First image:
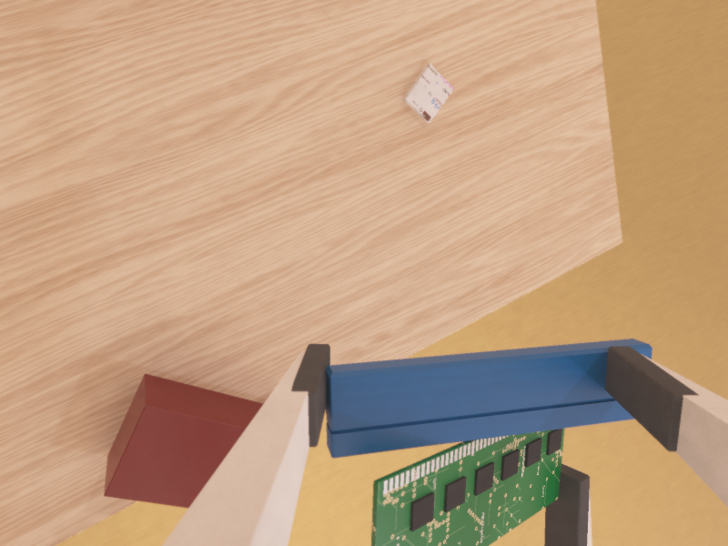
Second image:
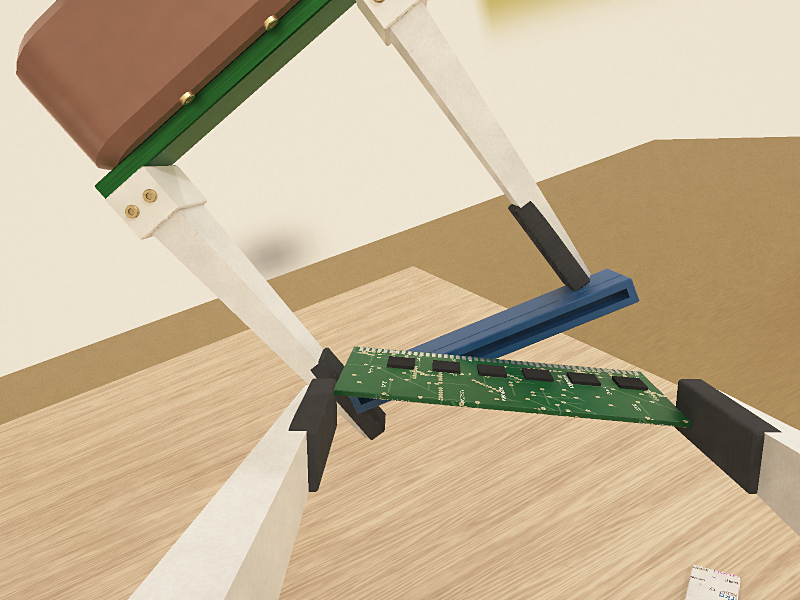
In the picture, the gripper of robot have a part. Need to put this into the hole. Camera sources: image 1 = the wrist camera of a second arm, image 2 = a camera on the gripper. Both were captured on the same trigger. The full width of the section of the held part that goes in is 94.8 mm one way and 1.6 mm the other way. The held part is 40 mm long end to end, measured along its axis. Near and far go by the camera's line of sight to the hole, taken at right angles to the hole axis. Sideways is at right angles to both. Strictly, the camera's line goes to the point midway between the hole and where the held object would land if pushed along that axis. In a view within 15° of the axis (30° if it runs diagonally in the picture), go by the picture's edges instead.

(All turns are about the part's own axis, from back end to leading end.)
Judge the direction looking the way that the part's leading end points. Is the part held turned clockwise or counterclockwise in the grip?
Clockwise
